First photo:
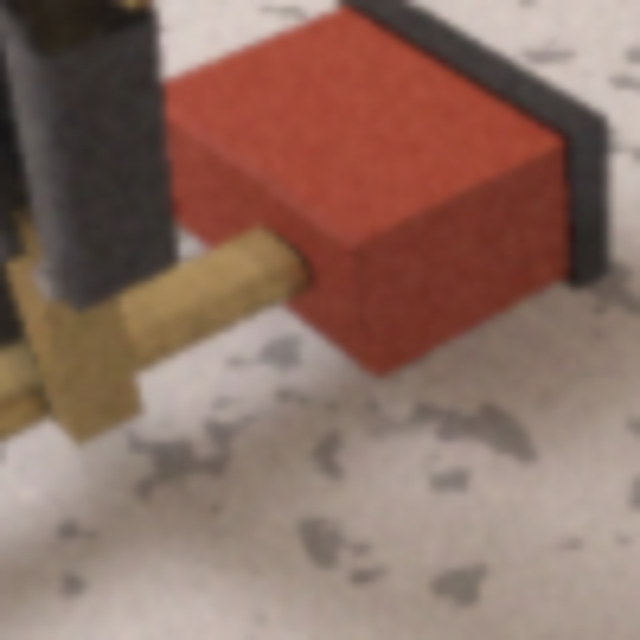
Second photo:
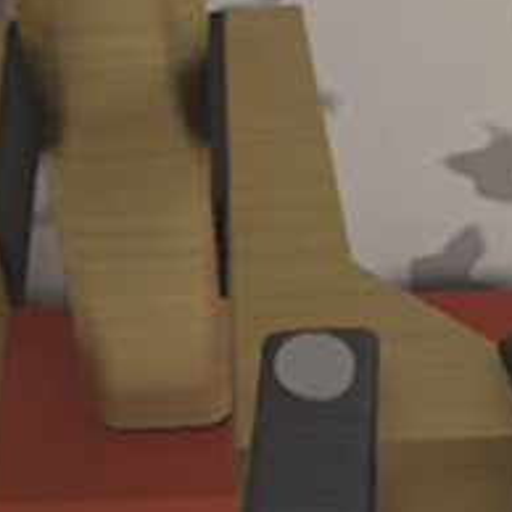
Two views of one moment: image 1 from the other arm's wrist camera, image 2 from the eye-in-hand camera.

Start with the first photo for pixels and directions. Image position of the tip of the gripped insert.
(281, 260)
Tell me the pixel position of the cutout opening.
(290, 260)
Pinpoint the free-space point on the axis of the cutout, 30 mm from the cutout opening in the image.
(120, 343)
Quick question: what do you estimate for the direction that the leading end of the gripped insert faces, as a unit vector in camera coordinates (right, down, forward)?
[0.73, -0.49, 0.48]
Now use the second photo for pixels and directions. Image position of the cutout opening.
(165, 398)
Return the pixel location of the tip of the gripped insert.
(163, 395)
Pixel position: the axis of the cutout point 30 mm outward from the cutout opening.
(135, 175)
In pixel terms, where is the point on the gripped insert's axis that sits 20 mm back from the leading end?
(144, 252)
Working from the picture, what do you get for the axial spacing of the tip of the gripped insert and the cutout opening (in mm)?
1.6
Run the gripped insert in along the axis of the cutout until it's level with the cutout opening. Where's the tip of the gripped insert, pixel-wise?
(164, 405)
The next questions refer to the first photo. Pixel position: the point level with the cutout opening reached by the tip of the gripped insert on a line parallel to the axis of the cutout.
(289, 255)
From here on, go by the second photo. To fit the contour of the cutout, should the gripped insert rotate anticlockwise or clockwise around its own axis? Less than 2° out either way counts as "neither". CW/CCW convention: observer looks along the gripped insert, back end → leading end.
neither
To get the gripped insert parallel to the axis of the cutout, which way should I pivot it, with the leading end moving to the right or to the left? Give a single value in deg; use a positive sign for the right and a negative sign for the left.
0
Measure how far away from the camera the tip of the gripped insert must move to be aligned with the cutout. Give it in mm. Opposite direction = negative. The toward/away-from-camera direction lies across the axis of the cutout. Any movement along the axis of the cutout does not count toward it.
0.8
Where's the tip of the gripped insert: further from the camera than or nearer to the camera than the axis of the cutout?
Nearer
